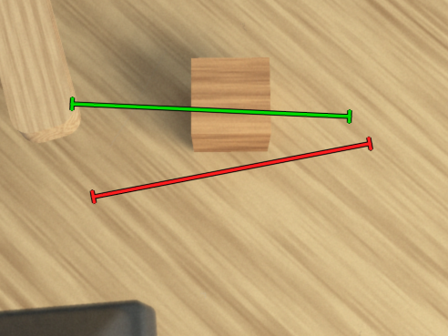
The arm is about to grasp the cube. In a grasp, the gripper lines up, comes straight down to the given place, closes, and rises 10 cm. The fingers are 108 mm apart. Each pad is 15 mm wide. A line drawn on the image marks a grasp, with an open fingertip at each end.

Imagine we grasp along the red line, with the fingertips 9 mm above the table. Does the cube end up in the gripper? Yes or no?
No
